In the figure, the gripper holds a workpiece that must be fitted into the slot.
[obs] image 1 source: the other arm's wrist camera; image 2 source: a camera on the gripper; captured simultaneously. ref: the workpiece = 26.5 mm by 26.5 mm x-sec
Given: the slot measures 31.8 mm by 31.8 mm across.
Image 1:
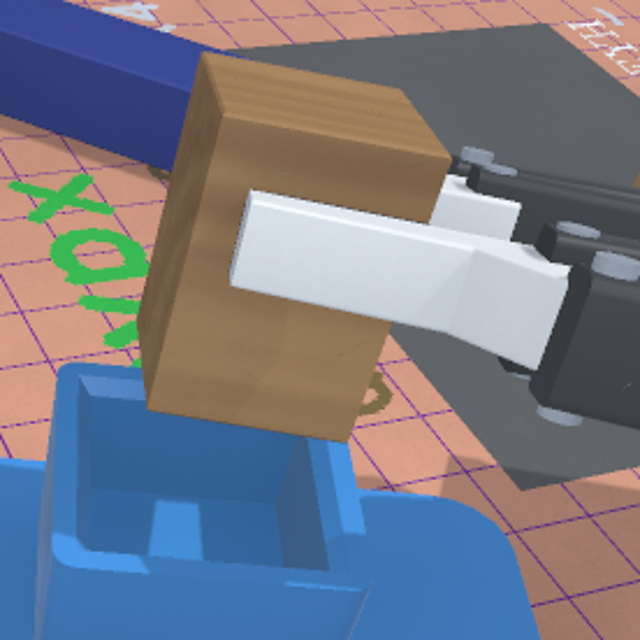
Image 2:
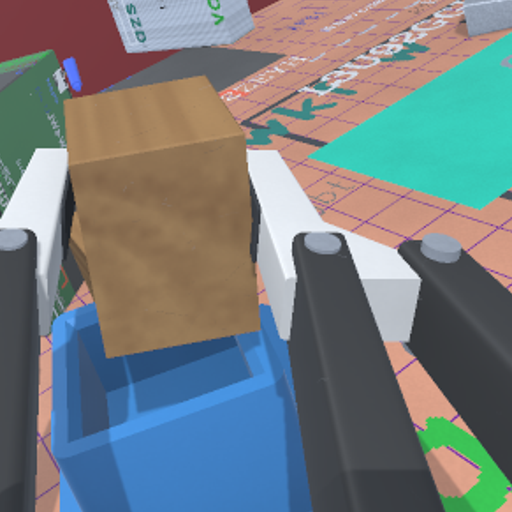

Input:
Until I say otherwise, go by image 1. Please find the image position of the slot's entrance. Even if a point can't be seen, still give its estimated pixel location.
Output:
(206, 468)
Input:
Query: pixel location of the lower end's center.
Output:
(235, 380)
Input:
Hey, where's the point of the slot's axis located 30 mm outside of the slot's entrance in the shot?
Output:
(253, 283)
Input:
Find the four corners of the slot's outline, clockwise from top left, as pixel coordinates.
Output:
(92, 384), (307, 404), (333, 560), (91, 540)
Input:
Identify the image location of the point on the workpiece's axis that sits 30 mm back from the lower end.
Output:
(301, 161)
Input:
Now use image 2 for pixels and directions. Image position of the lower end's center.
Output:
(170, 297)
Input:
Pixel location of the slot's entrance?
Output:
(151, 343)
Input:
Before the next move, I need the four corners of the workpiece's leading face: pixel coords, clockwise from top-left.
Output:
(95, 268), (223, 245), (261, 331), (106, 360)
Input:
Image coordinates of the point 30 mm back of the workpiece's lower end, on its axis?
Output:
(150, 153)
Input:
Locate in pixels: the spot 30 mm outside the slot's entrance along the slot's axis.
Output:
(97, 213)
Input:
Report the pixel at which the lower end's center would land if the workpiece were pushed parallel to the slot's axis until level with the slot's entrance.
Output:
(187, 339)
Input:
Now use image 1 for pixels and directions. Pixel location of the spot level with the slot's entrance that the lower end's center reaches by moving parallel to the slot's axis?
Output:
(221, 436)
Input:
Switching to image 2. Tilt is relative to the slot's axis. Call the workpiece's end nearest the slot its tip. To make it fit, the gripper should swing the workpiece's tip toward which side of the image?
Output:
Right
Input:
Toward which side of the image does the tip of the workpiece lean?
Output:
Left
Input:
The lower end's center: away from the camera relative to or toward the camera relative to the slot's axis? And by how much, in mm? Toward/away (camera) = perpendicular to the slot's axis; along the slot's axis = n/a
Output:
Toward, 3.1 mm
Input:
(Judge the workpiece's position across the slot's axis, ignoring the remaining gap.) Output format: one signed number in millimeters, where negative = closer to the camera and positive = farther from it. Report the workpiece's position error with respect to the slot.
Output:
-3.1
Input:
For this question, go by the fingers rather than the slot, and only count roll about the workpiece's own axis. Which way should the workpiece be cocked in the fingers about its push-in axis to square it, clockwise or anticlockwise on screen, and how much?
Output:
clockwise, 7°
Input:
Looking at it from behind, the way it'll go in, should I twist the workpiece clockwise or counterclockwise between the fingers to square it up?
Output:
clockwise
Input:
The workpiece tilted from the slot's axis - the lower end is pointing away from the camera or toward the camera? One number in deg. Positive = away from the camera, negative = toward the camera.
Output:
6
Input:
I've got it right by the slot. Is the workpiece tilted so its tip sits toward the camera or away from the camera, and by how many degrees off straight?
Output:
Tip away from the camera, 6°
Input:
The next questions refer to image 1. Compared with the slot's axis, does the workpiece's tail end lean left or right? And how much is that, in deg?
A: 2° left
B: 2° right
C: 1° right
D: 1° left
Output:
B
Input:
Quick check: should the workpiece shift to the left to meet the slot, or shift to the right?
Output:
It should shift to the left.
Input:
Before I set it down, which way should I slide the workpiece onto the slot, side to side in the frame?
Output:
Left
